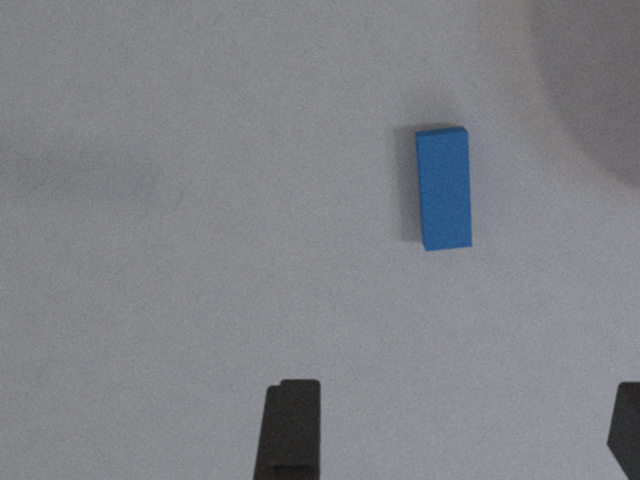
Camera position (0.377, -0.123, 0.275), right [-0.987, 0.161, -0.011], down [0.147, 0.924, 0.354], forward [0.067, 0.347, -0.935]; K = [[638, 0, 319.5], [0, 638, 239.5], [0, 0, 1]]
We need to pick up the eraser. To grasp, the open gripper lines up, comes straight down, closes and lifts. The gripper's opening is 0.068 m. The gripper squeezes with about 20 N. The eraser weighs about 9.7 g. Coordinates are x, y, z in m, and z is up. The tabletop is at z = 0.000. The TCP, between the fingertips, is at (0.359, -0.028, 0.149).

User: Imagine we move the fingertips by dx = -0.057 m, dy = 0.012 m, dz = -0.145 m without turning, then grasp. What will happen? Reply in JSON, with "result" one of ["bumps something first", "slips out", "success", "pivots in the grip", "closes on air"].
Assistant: {"result": "bumps something first"}

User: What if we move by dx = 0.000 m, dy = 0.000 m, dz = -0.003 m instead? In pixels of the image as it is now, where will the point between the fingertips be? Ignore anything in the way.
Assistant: (463, 405)

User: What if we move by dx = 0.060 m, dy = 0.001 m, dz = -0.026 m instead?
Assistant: (233, 387)
